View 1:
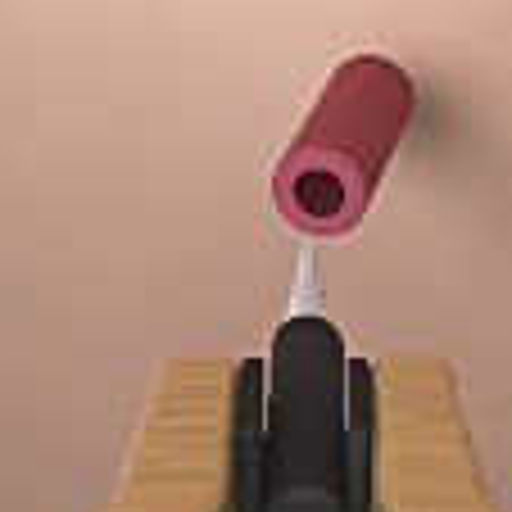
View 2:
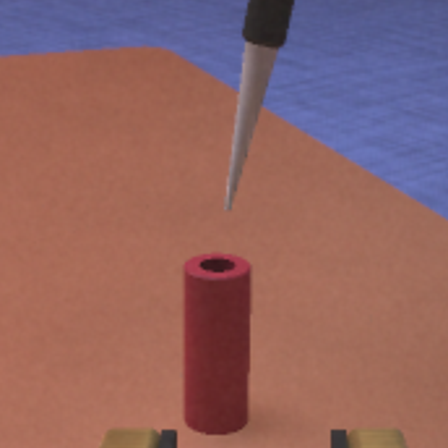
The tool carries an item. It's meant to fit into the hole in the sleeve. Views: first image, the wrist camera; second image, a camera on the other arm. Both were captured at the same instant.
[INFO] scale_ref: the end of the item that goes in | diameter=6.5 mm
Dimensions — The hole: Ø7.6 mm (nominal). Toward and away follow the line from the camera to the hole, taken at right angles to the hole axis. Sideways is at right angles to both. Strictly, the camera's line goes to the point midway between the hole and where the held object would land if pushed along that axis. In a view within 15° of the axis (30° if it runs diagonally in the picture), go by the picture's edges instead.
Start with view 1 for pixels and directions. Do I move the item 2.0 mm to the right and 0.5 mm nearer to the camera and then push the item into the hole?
No. That move goes the wrong way. Swing the item's rear end 9.5 degrees to the left and 10.4 degrees further from the camera, pivoting on its leading end. Move the item 2.0 mm to the left and 0.5 mm nearer to the camera. Then guide it straight in.
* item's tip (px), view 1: (310, 241)
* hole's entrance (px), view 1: (319, 193)
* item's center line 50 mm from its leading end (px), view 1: (306, 411)
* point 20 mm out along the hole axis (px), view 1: (284, 258)
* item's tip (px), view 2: (227, 210)
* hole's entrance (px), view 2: (217, 265)
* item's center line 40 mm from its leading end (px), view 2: (270, 4)
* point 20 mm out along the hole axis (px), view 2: (218, 170)
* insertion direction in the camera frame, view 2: [-0.03, 0.88, 0.47]
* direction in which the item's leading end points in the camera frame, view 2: [-0.22, 0.92, 0.32]
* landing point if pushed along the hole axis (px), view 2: (226, 266)
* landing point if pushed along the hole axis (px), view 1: (330, 203)
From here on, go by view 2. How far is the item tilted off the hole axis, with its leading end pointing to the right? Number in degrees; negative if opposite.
-11.2
